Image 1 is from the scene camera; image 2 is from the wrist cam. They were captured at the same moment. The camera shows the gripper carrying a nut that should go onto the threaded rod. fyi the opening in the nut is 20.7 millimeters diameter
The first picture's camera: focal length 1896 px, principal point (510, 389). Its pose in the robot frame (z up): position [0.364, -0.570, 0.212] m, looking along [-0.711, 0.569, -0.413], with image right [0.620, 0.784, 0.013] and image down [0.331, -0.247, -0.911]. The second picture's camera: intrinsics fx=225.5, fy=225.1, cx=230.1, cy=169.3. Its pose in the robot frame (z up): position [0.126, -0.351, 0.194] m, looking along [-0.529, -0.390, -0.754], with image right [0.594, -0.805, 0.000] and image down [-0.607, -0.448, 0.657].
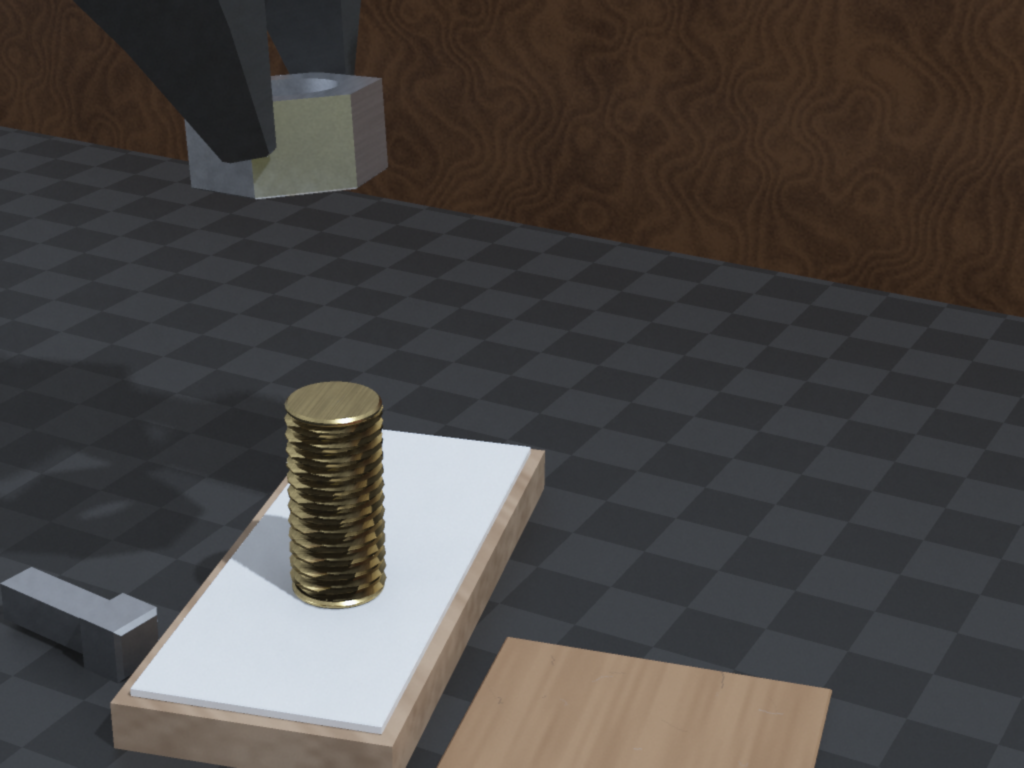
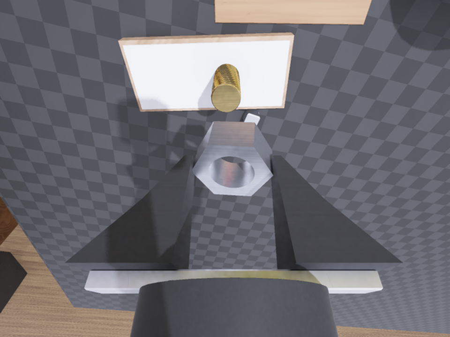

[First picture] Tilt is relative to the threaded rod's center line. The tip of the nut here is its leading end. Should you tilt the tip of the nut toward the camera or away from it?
away

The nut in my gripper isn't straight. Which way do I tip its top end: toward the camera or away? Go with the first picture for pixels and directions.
Toward the camera.

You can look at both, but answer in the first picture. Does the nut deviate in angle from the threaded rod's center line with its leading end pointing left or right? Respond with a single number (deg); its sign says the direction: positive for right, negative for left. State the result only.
3

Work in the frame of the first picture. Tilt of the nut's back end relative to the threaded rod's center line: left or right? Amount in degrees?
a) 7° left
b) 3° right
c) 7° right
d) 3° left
d

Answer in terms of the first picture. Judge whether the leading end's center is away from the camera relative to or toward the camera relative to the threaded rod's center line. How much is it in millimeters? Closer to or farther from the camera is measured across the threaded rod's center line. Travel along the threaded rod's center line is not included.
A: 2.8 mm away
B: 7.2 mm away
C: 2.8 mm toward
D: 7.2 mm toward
C

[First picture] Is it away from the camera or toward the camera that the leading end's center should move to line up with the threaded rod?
away
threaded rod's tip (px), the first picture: (333, 400)
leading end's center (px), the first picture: (291, 178)
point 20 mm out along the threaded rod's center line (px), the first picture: (330, 306)
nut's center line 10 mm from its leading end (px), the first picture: (286, 125)
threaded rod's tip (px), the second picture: (226, 99)
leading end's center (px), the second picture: (234, 148)
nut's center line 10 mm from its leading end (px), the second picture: (232, 162)
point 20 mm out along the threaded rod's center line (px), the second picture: (225, 113)
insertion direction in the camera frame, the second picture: [0.00, -0.66, 0.75]
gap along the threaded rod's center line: 47.0 mm
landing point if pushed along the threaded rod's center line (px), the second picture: (233, 106)
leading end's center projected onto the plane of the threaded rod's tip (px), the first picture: (299, 407)
